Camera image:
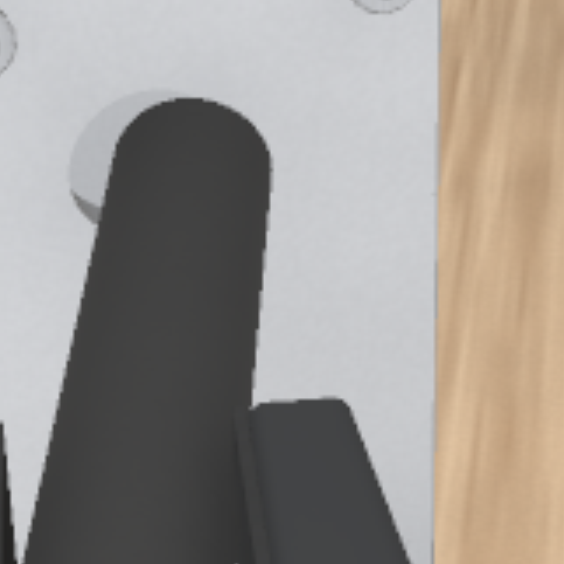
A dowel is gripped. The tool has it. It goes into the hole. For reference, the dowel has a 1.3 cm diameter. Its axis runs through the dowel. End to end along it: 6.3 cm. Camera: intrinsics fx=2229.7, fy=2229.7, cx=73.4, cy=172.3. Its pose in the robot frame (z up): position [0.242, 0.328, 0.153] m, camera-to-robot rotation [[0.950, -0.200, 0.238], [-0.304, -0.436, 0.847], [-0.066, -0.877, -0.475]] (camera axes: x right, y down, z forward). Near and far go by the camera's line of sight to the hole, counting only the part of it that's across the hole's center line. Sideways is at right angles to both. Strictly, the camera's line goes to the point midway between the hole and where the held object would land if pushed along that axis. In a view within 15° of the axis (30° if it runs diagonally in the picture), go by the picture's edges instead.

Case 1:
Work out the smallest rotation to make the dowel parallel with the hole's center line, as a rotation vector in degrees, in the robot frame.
[0, 0, 21]
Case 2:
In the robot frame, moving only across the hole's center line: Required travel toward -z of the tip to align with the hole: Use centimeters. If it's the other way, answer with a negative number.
+0.02
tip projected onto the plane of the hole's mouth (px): (183,156)
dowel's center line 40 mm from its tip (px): (146,458)
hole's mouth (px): (148,164)
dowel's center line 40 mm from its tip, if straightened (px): (368,441)
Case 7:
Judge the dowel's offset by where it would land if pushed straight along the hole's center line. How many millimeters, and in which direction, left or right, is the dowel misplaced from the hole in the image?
2.8 mm, right
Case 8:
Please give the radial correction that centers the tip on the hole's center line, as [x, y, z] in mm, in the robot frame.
[-3.0, 0.2, -0.2]
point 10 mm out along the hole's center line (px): (183,221)
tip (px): (192,169)
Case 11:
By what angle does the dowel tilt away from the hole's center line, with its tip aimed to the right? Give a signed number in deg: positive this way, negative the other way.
+19
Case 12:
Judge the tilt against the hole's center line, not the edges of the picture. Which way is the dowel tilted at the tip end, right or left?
Right
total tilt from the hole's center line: 21 degrees
